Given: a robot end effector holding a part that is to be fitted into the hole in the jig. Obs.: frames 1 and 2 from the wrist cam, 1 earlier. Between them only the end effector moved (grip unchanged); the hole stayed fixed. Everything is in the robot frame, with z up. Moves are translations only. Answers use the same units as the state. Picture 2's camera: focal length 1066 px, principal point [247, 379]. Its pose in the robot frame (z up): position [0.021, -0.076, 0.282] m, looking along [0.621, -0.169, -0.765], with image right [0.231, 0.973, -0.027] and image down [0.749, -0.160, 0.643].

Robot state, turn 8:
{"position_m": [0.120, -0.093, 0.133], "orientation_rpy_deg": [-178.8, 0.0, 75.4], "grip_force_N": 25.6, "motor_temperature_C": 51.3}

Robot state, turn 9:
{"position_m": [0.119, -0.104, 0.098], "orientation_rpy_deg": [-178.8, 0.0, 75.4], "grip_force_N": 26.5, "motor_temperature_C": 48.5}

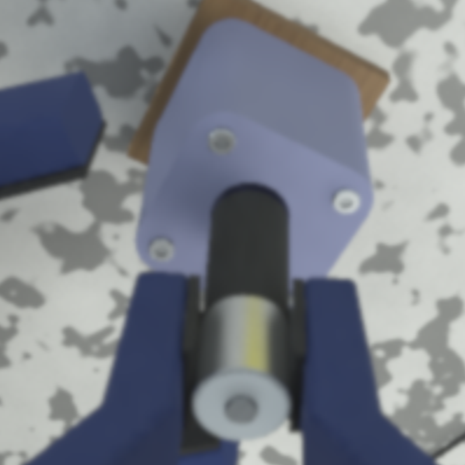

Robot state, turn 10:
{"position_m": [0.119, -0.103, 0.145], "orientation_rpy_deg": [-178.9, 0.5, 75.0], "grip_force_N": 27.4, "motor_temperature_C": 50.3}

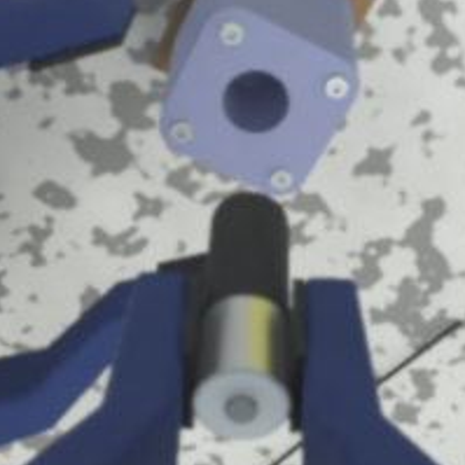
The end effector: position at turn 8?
[0.120, -0.093, 0.133]
